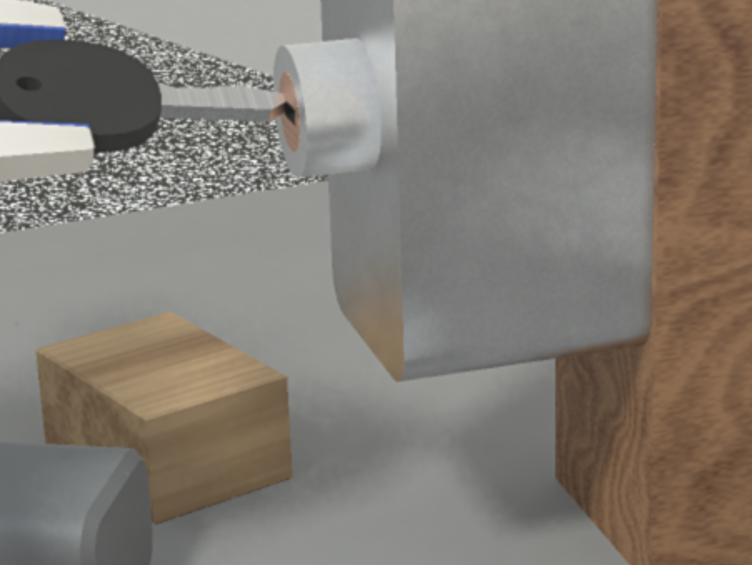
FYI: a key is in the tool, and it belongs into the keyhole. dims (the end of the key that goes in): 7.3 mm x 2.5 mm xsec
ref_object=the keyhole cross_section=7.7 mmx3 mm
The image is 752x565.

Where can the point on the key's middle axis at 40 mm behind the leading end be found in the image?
[39, 93]

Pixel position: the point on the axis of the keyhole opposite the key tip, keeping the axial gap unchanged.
[287, 112]

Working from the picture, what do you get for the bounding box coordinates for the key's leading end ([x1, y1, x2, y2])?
[280, 93, 286, 113]

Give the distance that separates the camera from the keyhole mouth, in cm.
36.4 cm

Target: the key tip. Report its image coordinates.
[283, 103]

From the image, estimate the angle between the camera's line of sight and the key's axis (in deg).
75°

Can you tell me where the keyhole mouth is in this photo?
[289, 112]

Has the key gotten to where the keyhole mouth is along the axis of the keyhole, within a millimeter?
yes

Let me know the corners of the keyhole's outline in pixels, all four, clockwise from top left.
[283, 97], [295, 109], [296, 127], [284, 114]

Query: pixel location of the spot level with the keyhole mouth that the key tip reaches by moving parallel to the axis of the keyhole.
[285, 103]

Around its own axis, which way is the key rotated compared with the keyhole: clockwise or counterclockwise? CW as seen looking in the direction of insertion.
clockwise

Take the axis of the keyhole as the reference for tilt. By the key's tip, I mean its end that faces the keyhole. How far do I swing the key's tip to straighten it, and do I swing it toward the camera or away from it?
3°, toward the camera

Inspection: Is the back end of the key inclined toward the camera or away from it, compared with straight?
The back end is inclined 3° toward the camera.

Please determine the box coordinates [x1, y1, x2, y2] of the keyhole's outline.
[283, 97, 296, 127]

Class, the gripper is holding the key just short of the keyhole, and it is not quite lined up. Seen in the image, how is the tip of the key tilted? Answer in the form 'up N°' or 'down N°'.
down 8°
